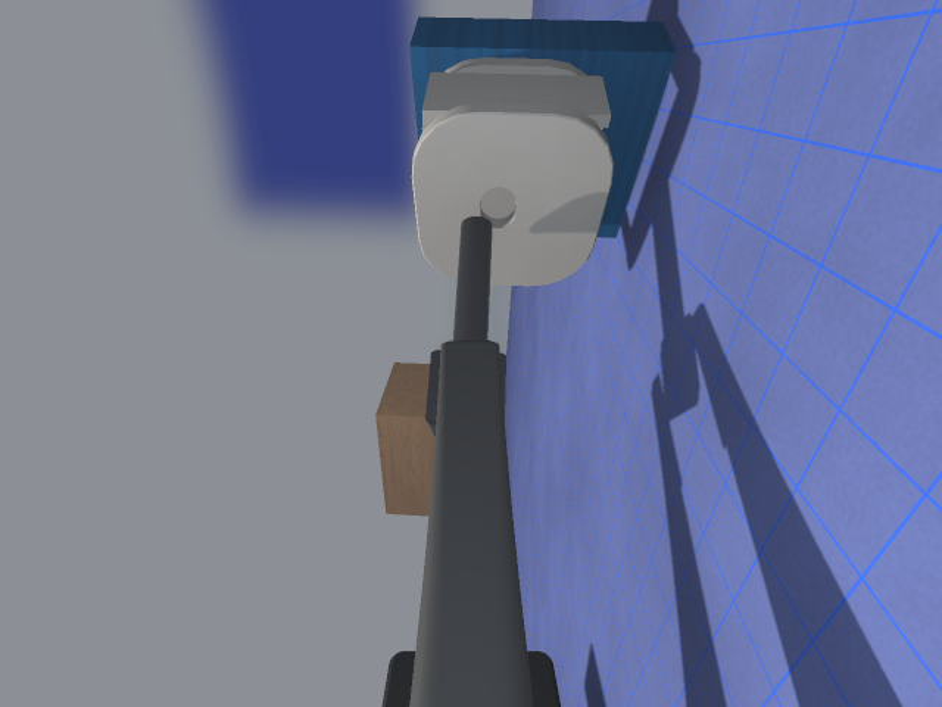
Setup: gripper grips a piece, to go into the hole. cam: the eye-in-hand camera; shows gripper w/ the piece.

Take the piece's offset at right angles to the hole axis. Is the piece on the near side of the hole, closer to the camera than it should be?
No

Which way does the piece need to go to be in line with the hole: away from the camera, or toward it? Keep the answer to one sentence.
It needs to go toward the camera.

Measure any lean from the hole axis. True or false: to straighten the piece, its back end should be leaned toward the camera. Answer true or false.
true

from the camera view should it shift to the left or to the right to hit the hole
to the right

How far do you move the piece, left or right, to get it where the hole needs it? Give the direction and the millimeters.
5.5 mm right

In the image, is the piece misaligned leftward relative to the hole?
Yes
